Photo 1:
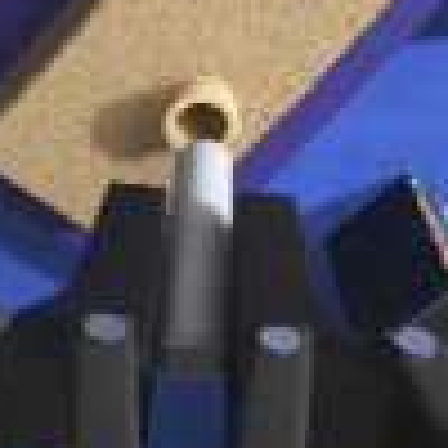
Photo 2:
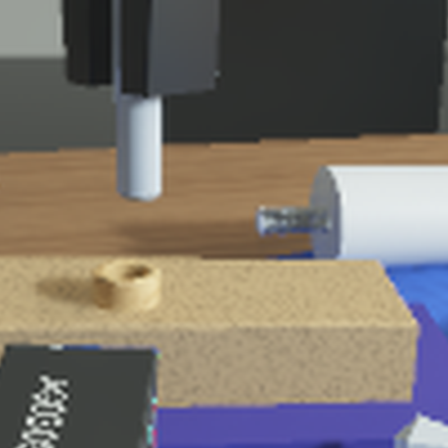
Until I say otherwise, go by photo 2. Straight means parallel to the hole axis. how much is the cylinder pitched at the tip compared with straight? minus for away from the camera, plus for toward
+4°
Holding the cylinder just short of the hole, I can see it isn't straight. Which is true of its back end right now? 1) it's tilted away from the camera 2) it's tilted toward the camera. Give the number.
1
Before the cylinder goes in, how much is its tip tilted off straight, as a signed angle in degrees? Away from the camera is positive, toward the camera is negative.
-4°
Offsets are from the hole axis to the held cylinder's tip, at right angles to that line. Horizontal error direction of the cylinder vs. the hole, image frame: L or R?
R
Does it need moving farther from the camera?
No.
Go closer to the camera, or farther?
Closer.
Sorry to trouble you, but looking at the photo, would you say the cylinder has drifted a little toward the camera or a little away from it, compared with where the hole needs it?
away
